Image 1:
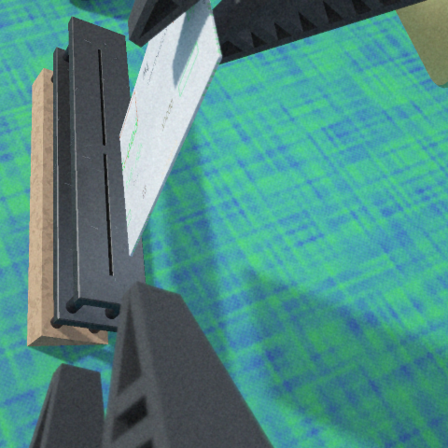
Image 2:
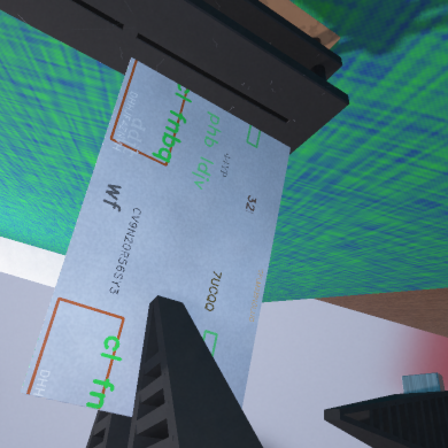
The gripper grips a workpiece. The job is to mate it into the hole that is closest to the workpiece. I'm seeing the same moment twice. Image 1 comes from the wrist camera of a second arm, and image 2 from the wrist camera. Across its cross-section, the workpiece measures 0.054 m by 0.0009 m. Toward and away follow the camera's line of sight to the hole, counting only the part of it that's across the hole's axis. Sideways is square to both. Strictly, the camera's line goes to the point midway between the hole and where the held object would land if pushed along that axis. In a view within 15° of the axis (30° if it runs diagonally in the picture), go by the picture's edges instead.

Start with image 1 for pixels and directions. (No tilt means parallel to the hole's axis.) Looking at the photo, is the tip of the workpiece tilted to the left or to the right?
To the right.
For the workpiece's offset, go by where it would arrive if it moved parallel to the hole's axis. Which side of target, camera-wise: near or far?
Far.
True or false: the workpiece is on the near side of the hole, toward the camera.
False
